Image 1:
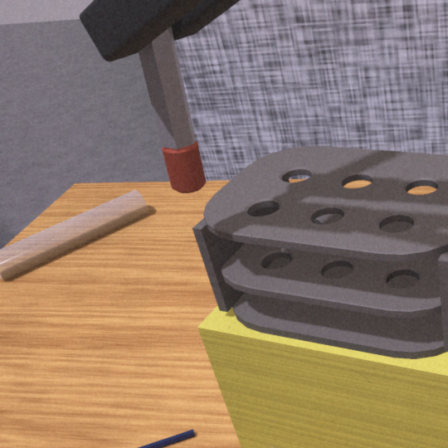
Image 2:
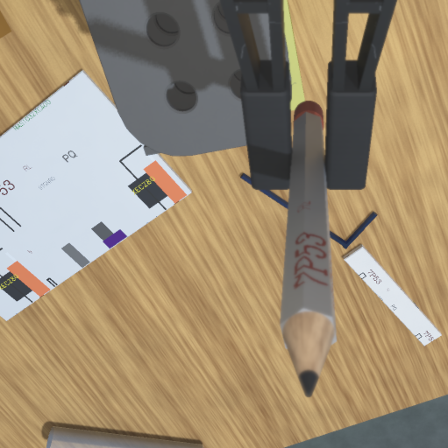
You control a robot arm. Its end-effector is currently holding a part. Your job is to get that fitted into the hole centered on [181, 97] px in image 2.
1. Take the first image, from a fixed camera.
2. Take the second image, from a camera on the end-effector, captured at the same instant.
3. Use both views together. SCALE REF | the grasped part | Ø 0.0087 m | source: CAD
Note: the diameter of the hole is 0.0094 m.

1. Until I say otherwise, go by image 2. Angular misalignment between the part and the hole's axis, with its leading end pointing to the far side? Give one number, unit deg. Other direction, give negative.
+2

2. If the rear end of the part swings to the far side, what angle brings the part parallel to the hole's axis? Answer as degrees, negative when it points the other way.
+2

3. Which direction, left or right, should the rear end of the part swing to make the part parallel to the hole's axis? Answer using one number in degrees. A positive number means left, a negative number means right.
-4

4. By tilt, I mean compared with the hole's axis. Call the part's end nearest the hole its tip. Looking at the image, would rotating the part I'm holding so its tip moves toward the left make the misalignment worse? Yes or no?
No
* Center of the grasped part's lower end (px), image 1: (189, 187)
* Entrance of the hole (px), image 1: (296, 174)
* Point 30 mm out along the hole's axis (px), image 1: (276, 77)
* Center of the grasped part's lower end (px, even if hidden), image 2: (308, 114)
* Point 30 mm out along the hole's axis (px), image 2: (168, 131)
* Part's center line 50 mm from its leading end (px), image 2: (308, 177)
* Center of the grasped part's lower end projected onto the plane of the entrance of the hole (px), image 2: (305, 98)
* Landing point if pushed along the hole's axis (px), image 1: (205, 237)
